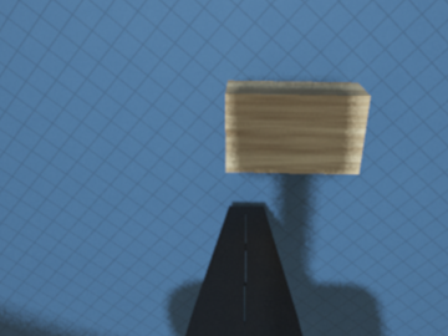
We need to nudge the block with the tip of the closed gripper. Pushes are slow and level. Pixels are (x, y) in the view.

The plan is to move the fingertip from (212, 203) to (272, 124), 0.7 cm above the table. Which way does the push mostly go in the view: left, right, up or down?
up

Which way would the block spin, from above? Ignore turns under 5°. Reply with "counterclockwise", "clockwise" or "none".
clockwise
